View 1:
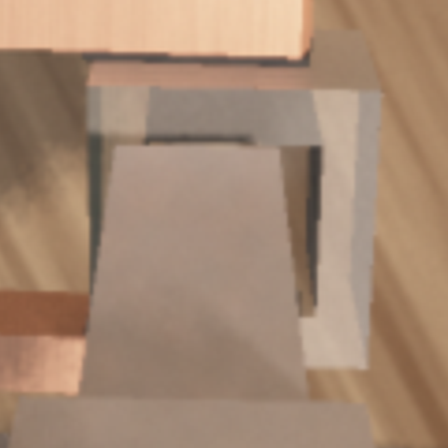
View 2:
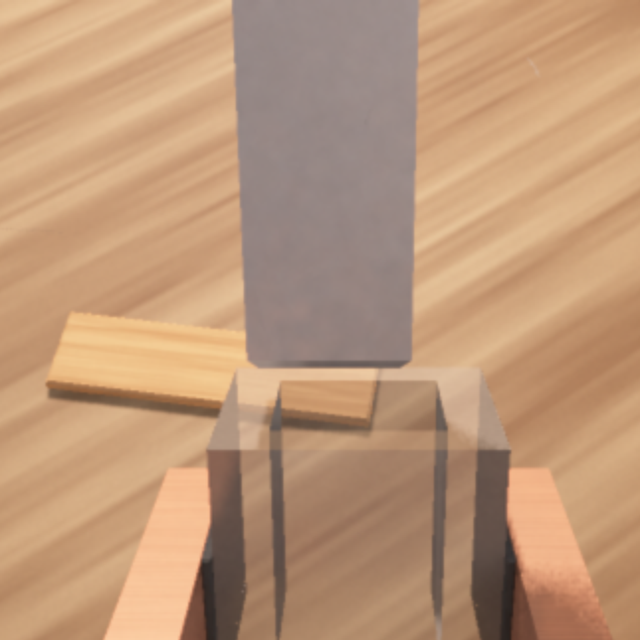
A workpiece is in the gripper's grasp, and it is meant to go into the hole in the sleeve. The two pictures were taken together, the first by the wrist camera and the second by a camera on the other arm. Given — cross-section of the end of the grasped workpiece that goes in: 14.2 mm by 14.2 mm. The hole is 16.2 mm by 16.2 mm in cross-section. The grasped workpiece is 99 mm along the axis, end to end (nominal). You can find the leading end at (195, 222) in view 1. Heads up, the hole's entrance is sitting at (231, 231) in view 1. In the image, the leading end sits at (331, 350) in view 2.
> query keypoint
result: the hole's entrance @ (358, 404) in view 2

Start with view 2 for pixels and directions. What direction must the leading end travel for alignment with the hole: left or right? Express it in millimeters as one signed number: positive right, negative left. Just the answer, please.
2.6

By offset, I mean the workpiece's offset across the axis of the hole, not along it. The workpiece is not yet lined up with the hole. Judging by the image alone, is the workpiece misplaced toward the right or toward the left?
Toward the left

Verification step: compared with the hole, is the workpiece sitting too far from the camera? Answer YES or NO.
NO

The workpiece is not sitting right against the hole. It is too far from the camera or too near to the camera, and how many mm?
Too near to the camera, by 3.3 mm.

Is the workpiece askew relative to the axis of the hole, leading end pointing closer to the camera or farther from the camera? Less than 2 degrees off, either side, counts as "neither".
neither

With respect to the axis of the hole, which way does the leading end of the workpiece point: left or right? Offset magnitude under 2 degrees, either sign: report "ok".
ok
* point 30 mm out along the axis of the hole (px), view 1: (235, 340)
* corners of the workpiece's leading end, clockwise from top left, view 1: (126, 153), (267, 155), (263, 290), (126, 288)
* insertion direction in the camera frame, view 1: [-0.01, -0.44, 0.90]
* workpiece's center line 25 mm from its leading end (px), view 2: (328, 54)
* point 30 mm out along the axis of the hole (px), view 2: (358, 68)
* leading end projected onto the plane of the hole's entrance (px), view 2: (331, 414)
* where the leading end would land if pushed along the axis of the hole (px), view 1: (196, 203)

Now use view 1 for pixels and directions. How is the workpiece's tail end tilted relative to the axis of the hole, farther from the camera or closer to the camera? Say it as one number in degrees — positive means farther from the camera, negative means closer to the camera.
0
